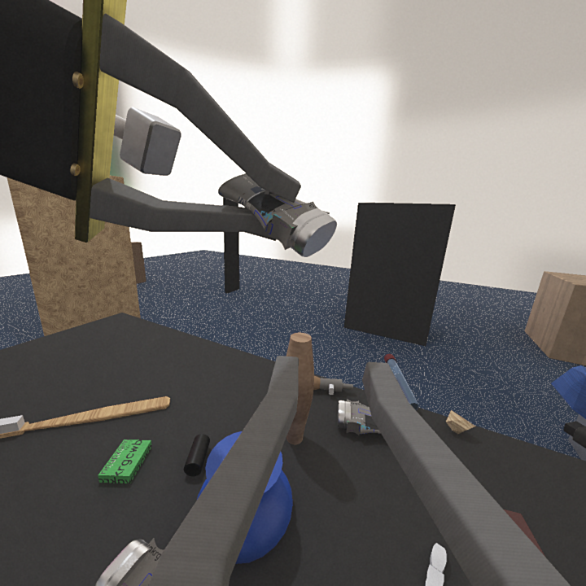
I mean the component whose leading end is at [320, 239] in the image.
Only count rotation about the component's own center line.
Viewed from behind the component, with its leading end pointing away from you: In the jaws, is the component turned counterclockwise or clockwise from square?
Clockwise
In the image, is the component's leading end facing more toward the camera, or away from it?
Toward
